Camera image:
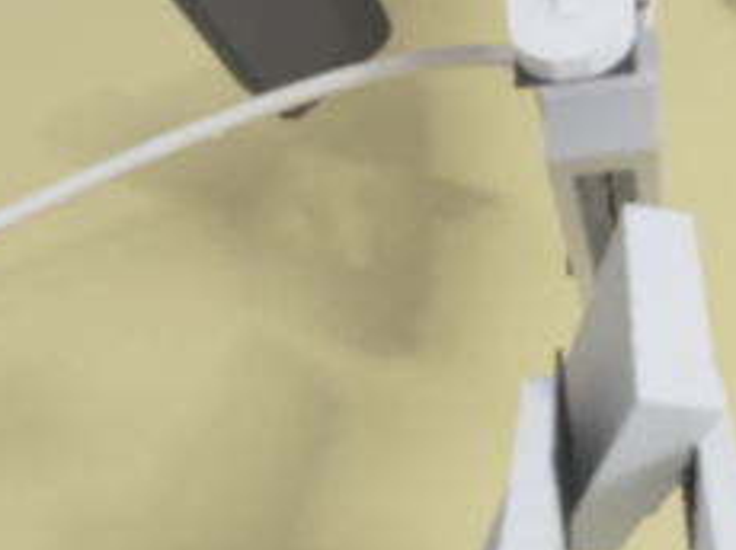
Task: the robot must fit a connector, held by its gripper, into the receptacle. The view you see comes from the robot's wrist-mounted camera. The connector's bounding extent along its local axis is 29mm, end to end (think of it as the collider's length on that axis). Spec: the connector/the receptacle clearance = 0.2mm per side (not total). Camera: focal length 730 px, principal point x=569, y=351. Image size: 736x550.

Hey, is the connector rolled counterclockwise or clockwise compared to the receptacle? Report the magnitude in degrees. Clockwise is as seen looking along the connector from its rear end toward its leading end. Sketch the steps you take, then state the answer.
Across its leading end, its midline runs from x=585, y=304 to x=643, y=312
Matched to the receptacle, that would run from x=585, y=311 to x=644, y=305
So it's rolled about 22° clockwise
Answer: clockwise, 22°
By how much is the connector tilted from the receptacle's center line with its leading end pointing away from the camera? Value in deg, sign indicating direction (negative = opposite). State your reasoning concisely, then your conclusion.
Leading end at x=614, y=308
20 mm back along its center line: x=620, y=430
If it were straight, that would be at x=621, y=438
The difference has a component of 7.4 px towards the camera
At about 3.12 px/mm, that's 7.4 / 3.12 = 2.4 mm
Its rear end leans asin(2.4 / 20) = 7° that way, so its leading end points away from the camera
Answer: 7
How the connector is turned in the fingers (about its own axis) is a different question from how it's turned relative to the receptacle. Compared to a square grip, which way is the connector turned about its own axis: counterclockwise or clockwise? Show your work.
Across its leading end, its midline runs from x=585, y=304 to x=643, y=312
Square in the fingers, that would run from x=585, y=310 to x=644, y=306
So it's rolled about 18° clockwise
Answer: clockwise
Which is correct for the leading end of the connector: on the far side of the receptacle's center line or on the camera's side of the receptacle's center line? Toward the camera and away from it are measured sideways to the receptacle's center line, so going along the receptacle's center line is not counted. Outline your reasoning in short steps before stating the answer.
Leading end at x=614, y=308, receptacle at x=616, y=256
Gap along the axis ≈ 15.6 mm
Pushed straight in, it lands at x=610, y=223
Its miss has a component of 33.7 px towards the camera
Scale that way ≈ 3.97 px/mm
Offset = 33.7 / 3.97 = 8.5 mm
Answer: camera's side
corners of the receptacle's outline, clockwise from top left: x=572, y=175, x=635, y=168, x=650, y=318, x=603, y=322
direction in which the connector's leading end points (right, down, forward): [0.00, -0.80, 0.60]
